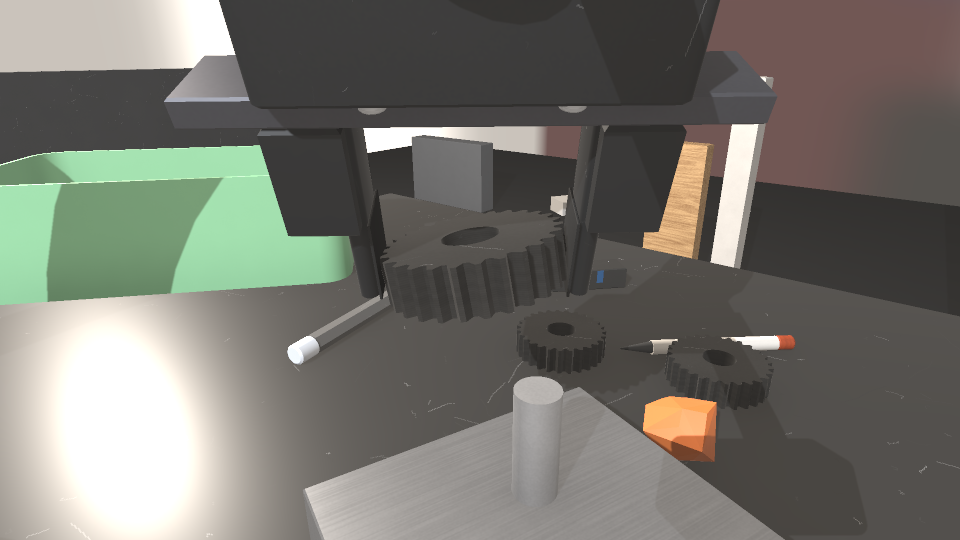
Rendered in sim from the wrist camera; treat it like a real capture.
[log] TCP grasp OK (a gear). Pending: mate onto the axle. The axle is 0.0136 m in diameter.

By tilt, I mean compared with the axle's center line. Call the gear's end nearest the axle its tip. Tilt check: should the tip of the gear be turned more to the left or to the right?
left
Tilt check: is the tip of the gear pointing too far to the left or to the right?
right
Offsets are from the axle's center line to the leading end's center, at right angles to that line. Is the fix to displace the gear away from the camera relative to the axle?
Yes
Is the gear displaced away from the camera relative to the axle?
No
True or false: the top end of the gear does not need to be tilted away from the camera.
True
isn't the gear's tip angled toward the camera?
yes
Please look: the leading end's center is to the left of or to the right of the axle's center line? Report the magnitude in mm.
left, 16 mm
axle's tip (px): (538, 389)
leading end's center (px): (478, 282)
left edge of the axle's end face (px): (513, 389)
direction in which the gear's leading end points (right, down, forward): [0.17, 0.93, 0.32]
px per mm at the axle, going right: 3.7
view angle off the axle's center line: 56.4°
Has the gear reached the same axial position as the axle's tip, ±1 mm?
no
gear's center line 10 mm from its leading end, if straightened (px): (478, 244)
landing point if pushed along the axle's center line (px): (479, 394)
